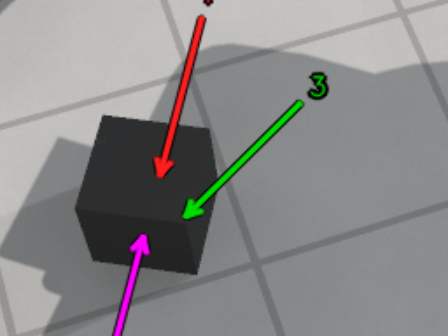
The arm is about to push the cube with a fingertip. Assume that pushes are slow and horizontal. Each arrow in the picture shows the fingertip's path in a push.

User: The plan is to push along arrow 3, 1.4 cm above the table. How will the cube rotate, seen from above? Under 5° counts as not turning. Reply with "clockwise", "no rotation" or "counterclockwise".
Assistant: clockwise
